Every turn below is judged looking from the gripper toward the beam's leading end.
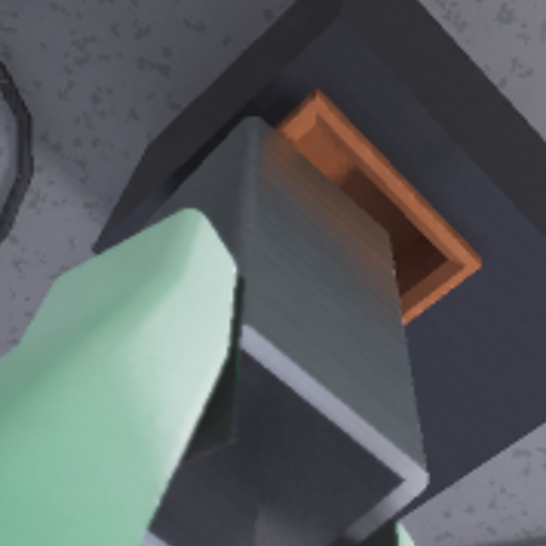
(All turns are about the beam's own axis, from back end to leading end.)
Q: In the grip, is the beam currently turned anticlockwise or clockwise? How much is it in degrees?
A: 18° anticlockwise
